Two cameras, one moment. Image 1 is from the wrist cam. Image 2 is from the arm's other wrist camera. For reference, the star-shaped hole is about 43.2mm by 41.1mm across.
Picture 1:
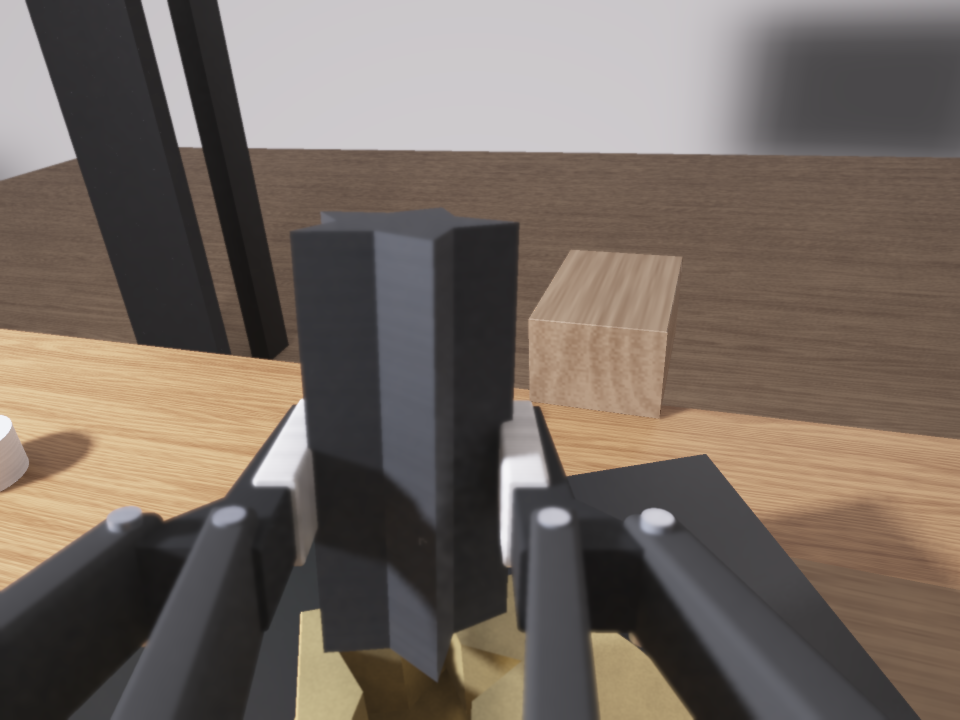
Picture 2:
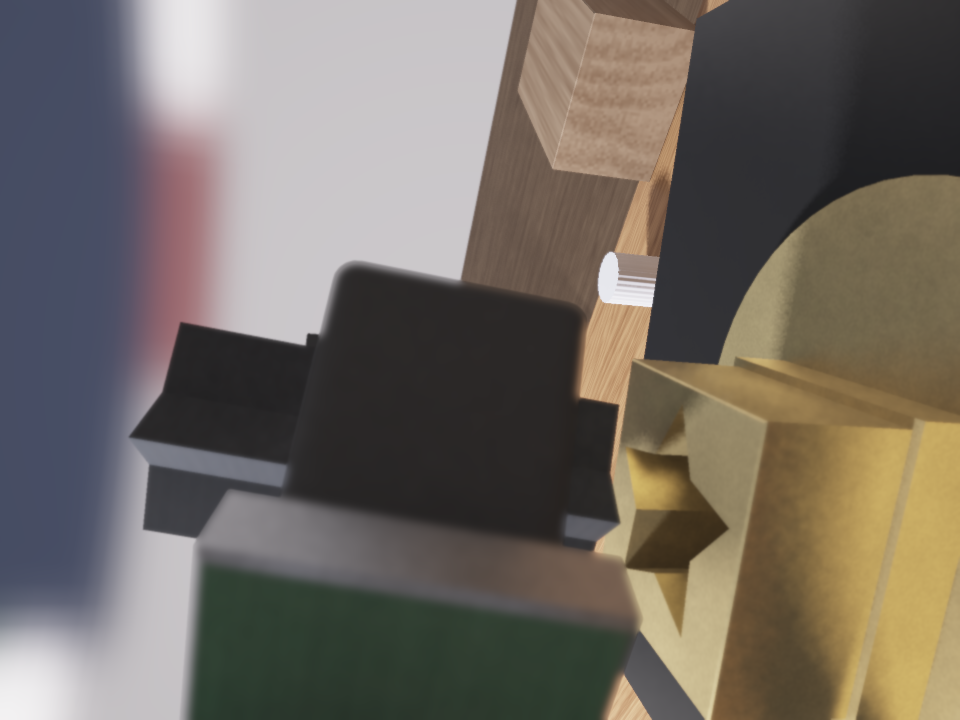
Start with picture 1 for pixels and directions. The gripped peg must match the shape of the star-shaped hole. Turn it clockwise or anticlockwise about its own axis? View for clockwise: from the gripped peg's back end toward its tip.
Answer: Anticlockwise
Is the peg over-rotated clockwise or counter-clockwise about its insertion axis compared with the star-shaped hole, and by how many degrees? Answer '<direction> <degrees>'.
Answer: clockwise 10
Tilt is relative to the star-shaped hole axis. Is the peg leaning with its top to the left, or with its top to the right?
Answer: Top to the right
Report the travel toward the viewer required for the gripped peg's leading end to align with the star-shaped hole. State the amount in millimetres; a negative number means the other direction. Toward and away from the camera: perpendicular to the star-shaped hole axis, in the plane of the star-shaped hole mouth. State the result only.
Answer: +8.3
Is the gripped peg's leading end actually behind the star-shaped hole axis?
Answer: Yes
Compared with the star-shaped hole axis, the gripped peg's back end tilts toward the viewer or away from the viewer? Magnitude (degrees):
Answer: Away, 8 degrees
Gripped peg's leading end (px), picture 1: (411, 612)
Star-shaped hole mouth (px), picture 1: (420, 680)
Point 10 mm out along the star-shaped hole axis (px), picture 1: (416, 649)
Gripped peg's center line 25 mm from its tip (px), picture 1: (409, 513)
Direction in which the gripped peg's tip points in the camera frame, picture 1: [-0.01, 0.94, 0.34]
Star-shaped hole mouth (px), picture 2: (663, 514)
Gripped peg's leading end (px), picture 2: (592, 496)
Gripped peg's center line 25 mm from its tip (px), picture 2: (472, 474)
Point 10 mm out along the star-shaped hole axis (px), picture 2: (616, 513)
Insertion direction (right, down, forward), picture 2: [0.98, 0.07, 0.20]
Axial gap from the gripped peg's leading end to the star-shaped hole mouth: 12.0 mm
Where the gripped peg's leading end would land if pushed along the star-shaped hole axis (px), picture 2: (646, 497)
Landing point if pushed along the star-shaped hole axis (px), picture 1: (416, 648)
